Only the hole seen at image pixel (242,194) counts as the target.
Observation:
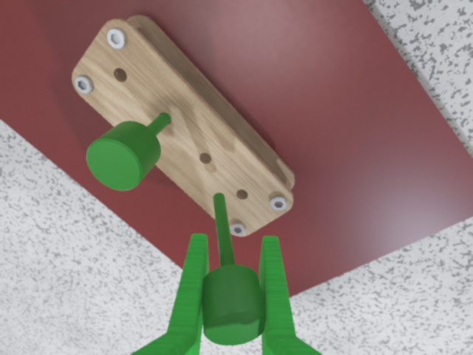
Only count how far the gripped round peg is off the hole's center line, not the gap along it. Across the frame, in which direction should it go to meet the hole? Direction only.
right
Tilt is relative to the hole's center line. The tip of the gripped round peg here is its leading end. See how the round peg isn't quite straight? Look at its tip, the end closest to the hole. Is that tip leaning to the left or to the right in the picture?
Left
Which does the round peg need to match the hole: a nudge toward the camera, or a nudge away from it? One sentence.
It needs a nudge away from the camera.
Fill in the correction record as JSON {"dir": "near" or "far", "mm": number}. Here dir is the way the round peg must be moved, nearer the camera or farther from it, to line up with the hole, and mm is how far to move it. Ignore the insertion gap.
{"dir": "far", "mm": 1.0}
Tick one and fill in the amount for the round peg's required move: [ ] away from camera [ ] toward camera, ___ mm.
Away from camera, 1.0 mm
